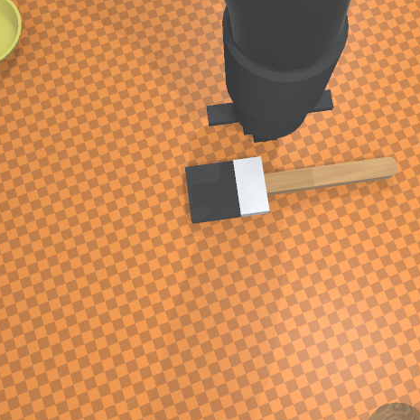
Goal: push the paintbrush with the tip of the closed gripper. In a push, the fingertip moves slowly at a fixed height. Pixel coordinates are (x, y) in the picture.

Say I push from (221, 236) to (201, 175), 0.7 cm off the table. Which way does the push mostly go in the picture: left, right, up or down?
up

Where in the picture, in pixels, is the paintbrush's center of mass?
(267, 184)

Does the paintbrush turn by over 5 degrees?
Yes.
